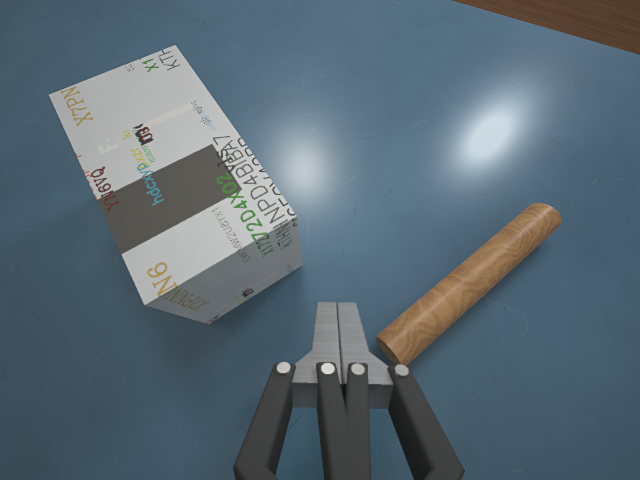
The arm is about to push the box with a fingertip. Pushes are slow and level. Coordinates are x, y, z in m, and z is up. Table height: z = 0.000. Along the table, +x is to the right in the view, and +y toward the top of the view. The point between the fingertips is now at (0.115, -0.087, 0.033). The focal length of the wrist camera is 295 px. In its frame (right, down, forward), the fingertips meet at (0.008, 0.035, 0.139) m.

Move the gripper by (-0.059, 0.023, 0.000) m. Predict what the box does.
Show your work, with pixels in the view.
The push goes from (336, 313) to (217, 265).
In the view, it goes mostly left.
The center of mass is at (192, 191).
The push's line passes below the center of mass.
Pushing left, below the center of mass, turns it clockwise.
Answer: It slides, and turns clockwise by about 15° (seen from above).

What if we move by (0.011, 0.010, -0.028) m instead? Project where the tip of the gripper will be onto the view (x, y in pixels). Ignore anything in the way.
(351, 302)
